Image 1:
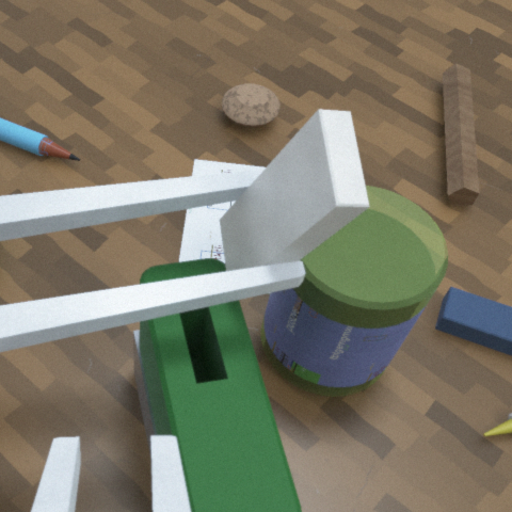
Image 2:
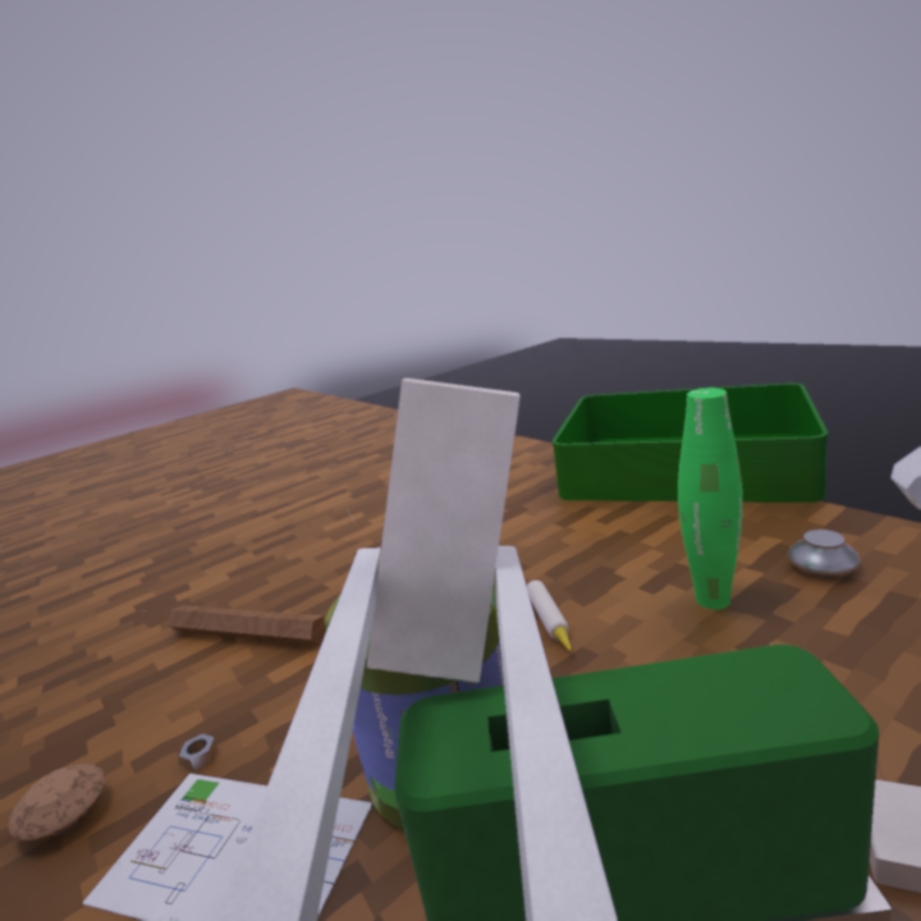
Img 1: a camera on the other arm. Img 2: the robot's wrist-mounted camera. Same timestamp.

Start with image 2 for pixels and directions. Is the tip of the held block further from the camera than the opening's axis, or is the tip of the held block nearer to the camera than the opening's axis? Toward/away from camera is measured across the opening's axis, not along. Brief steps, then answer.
Image 2: leading end at (423, 667), opening at (551, 724)
Image 1: leading end at (236, 257), opening at (202, 343)
Let g be the gap along the axis, d the offset away from image 2's camera, and s the offset to the right in image 2
s ≈ -28.3 mm
In image 2 it looks 16.0 mm out along the axis: 0.73 g + 0.68 d + 0.09 s = 16.0
In image 1 it looks 7.0 mm across the axis (right is positive): 0.92 d + 0.4 s = 7.0
Solving: g = 6.9 mm, d = 19.9 mm
So: further
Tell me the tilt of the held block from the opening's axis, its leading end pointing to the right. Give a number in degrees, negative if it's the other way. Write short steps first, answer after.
Leading end at (423, 667)
50 mm back along its center line: (449, 477)
If it were straight, that would be at (386, 490)
The difference has a component of 62.0 px to the right
At about 4.15 px/mm, that's 62.0 / 4.15 = 14.9 mm
Its top leans asin(14.9 / 50) = 17° that way, so its leading end points to the left
So: -17
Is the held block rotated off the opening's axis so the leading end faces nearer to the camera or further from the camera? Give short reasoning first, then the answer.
If it were straight, the held block would be seen about 53° from end-on
It's seen about 65° from end-on
Its top leans 65 - 53 = 12° further from the camera, so its leading end points nearer to the camera
So: nearer
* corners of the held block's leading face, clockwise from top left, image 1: (220, 221), (242, 222), (252, 292), (230, 293)
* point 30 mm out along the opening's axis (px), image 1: (210, 294)
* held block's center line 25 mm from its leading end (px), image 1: (266, 229)
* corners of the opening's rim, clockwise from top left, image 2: (487, 716), (608, 698), (621, 733), (490, 752)
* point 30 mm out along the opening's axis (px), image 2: (536, 614)
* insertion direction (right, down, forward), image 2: [0.16, 0.94, 0.31]
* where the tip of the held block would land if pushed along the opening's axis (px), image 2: (428, 688)
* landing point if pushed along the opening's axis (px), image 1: (234, 268)
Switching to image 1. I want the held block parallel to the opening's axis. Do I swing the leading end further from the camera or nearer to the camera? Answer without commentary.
nearer
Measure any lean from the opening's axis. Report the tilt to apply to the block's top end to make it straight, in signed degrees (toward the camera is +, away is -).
-11°
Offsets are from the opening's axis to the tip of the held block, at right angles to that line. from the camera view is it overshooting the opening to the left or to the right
to the right
